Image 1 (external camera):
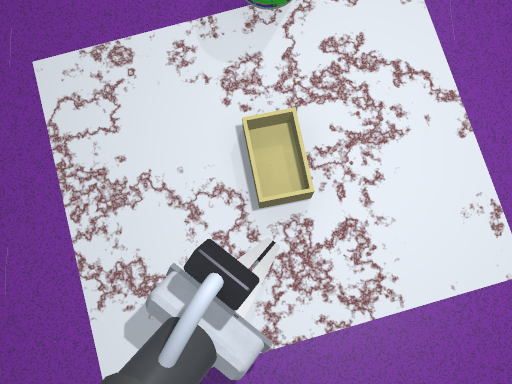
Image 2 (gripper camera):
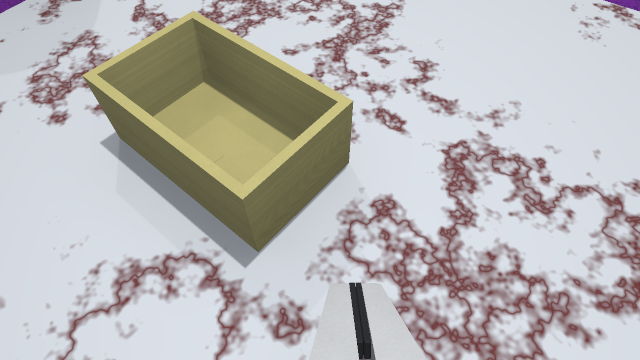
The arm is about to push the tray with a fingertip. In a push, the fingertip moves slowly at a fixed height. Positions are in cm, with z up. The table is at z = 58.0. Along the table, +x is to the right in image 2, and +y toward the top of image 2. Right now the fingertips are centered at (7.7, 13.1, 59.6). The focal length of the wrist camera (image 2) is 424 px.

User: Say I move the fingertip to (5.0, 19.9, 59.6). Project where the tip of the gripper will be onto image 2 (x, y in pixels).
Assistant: (281, 131)

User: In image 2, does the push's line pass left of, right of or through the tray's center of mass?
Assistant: Right of it

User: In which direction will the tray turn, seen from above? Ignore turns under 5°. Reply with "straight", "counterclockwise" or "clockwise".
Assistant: counterclockwise
